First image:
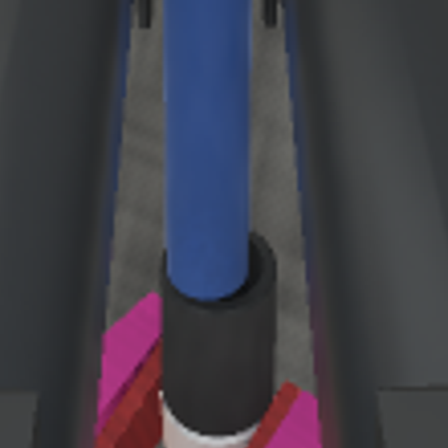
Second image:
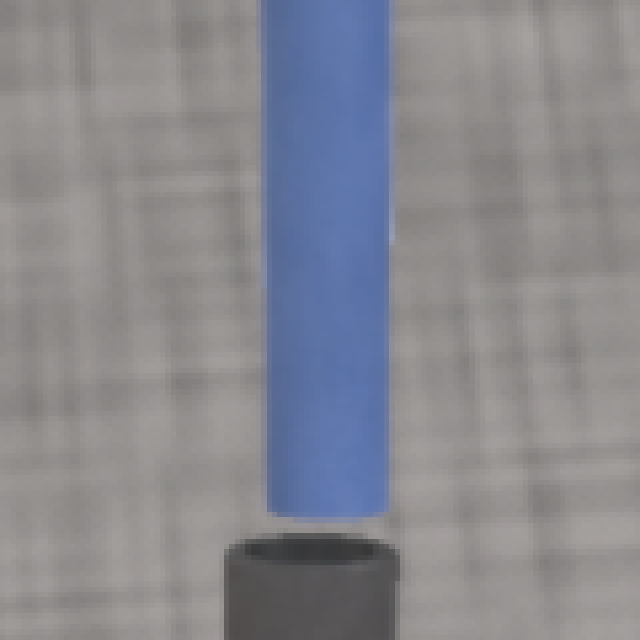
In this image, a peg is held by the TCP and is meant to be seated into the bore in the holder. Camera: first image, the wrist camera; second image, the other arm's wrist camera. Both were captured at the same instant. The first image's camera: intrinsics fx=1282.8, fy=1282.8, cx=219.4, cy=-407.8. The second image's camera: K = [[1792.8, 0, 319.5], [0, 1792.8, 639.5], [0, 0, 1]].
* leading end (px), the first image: (207, 264)
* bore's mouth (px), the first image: (218, 264)
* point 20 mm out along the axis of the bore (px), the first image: (219, 106)
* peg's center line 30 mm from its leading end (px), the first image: (207, 13)
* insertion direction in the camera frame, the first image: [0.00, 0.95, 0.32]
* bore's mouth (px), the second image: (310, 549)
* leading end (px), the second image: (327, 508)
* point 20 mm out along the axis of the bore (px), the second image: (309, 255)
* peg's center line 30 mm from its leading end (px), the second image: (325, 40)
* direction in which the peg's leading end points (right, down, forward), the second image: [0.00, 0.97, 0.25]
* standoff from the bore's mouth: 3 mm
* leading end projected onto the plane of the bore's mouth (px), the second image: (327, 558)
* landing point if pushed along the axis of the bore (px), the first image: (207, 290)
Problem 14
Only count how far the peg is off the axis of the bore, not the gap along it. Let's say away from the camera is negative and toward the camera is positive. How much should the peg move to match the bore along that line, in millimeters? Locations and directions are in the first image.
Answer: -3 mm
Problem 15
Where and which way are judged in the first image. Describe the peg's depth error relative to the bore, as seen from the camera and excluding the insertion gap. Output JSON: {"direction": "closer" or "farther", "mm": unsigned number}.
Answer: {"direction": "closer", "mm": 3}
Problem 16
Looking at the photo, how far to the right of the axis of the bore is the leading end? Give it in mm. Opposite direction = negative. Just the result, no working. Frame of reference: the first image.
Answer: -1
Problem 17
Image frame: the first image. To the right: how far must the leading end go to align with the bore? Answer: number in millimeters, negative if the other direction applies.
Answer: 1
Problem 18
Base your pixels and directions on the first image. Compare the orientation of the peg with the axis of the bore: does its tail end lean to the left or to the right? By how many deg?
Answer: 0°
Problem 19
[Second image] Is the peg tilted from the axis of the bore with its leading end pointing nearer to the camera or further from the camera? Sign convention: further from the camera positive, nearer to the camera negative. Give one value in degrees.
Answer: 0
